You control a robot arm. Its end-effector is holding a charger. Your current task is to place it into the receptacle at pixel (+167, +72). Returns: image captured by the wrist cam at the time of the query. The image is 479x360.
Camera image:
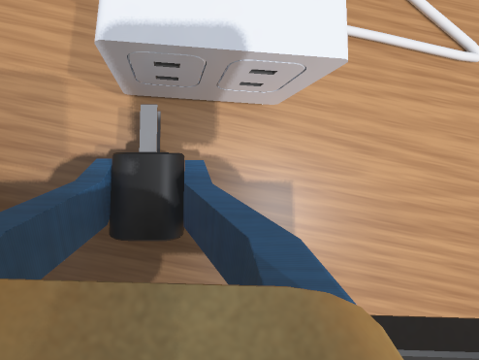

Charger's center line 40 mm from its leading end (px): (149, 211)
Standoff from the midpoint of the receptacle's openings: 9.0 mm
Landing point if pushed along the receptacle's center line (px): (153, 86)
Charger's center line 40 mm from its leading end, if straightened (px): (143, 211)
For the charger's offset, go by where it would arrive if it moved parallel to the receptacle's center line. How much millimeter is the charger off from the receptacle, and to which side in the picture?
4.8 mm to the left
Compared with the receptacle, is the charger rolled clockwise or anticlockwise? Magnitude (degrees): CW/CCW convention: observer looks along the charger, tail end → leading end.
Anticlockwise, 3.9°
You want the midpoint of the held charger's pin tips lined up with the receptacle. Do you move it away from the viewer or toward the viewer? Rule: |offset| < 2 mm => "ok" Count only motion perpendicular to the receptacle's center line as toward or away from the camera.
Toward
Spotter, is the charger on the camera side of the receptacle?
No
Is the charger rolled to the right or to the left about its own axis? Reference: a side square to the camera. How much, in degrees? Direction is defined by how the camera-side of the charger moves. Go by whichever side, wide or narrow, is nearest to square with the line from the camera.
Left, 7.7°
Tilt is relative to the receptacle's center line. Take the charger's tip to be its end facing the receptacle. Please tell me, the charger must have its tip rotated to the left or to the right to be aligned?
To the right.
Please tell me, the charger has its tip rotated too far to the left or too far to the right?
Too far to the left.
